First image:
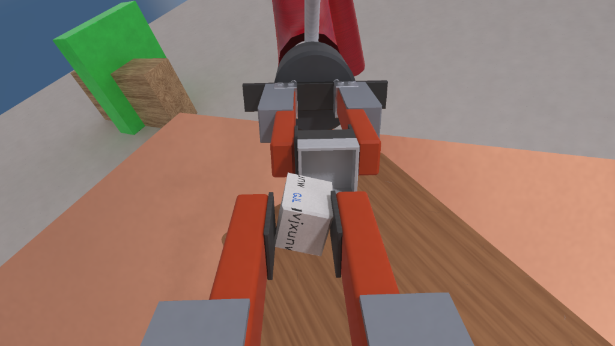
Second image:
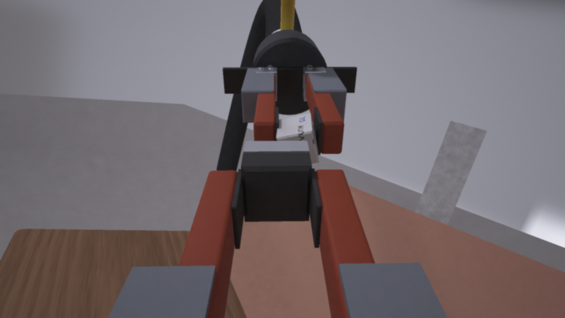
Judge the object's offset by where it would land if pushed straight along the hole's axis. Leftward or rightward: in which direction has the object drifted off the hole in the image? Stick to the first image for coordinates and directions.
Leftward
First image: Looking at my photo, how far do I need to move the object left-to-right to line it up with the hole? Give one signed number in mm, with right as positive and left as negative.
+11.1 mm
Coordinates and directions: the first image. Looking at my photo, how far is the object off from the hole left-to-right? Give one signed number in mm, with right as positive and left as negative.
-11.1 mm
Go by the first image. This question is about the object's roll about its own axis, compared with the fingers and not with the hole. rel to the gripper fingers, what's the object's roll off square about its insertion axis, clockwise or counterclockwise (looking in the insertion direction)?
clockwise
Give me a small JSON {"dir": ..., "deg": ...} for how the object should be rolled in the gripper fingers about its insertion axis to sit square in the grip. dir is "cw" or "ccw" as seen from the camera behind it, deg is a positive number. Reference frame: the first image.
{"dir": "ccw", "deg": 14}
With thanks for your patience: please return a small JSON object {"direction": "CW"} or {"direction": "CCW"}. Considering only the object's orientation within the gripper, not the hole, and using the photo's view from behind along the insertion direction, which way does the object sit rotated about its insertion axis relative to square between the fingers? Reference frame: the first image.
{"direction": "CW"}
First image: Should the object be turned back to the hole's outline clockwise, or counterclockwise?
counterclockwise
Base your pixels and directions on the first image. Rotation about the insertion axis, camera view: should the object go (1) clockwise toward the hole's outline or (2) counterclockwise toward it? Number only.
2
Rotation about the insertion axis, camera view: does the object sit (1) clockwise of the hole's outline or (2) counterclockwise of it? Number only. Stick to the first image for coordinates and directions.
1
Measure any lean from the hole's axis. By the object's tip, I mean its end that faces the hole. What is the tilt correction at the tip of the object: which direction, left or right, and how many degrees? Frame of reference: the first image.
Left, 4°
